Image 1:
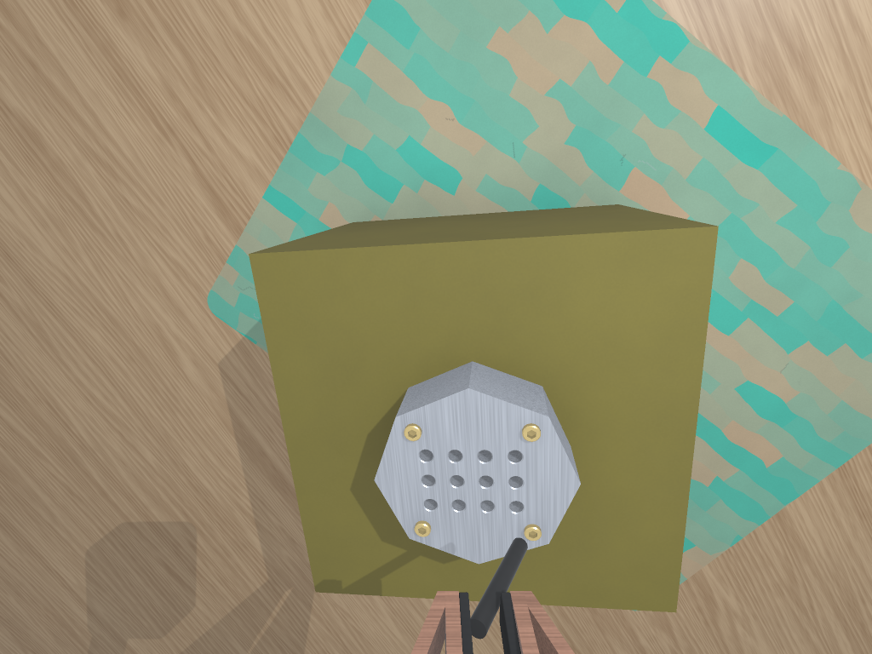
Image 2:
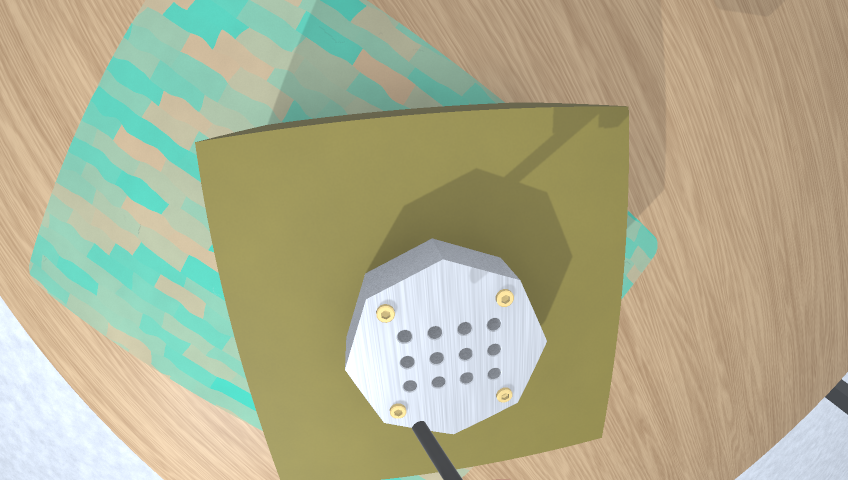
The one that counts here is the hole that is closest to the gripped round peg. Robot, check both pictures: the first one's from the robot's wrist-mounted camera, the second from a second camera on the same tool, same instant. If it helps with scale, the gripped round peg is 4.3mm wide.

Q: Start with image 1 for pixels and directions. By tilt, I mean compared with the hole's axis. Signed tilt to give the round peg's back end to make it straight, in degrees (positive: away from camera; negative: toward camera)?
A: +13°
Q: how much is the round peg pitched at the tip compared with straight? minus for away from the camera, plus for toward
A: -13°
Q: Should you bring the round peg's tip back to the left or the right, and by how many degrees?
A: The left, 17°
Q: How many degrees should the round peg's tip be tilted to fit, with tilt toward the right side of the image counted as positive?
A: -17°
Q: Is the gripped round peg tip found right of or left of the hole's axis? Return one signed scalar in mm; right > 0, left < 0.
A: 0.2
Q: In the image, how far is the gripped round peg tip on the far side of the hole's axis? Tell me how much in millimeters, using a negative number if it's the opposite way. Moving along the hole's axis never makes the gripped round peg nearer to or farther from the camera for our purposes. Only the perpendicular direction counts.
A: -2.6
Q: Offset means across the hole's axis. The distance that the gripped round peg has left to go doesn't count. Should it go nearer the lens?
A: No
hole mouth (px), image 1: [515, 482]
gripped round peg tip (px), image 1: [520, 545]
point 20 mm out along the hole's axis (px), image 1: [518, 524]
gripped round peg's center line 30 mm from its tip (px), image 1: [482, 617]
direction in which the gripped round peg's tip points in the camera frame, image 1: [0.44, -0.10, 0.89]
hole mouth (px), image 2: [407, 362]
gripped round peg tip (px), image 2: [418, 426]
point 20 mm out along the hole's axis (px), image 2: [414, 396]
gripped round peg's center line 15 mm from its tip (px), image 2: [443, 464]
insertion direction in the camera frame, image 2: [-0.13, -0.29, 0.95]
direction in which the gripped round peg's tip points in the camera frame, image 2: [-0.44, -0.43, 0.79]
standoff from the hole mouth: 31.0 mm
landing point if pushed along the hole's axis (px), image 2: [408, 368]
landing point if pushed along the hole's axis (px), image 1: [516, 476]
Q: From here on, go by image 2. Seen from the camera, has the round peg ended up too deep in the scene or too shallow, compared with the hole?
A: Too deep
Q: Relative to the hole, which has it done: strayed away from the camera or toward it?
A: away
